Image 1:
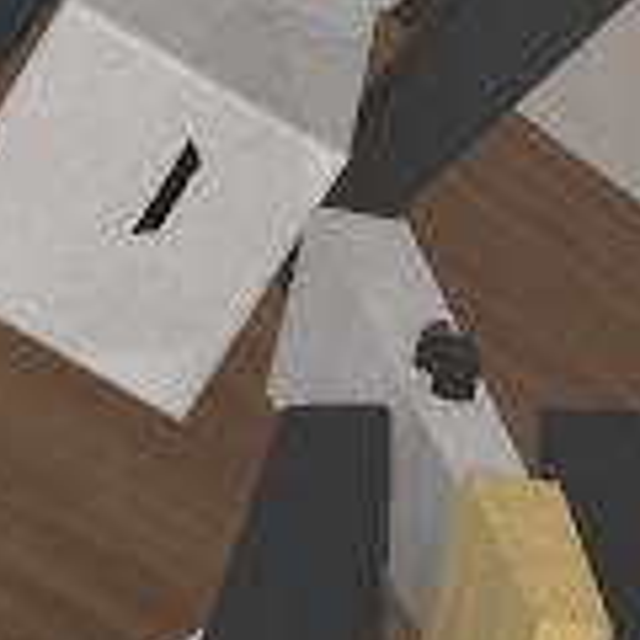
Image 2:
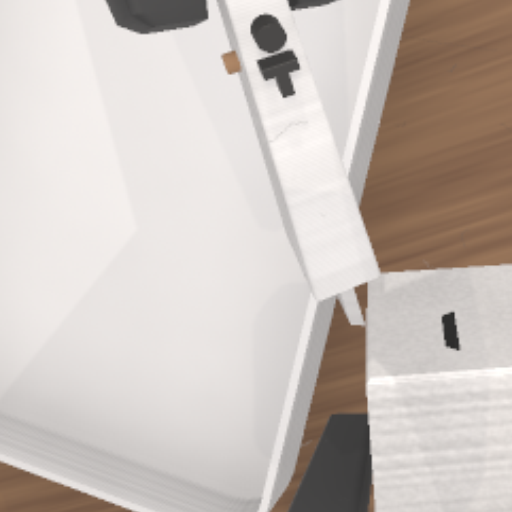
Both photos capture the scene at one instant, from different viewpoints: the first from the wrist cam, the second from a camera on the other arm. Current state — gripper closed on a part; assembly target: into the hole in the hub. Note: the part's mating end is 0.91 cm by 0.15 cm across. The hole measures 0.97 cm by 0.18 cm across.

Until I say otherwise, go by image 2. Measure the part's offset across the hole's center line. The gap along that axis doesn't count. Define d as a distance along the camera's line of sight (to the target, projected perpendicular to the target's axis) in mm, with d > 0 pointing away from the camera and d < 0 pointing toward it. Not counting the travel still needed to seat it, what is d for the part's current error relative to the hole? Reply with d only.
-3
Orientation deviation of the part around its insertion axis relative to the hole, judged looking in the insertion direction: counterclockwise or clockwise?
counterclockwise
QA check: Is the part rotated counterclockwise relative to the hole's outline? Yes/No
Yes
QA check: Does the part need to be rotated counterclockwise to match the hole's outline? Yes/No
No
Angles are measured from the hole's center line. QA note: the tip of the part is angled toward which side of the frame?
Right
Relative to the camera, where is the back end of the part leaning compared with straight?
Toward the camera
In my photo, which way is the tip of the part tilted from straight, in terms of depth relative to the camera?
Away from the camera
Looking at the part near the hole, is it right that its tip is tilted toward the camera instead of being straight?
No
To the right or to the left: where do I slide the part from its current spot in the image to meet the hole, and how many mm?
To the right, 13 mm
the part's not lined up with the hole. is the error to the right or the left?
to the left
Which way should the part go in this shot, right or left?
It should go right.
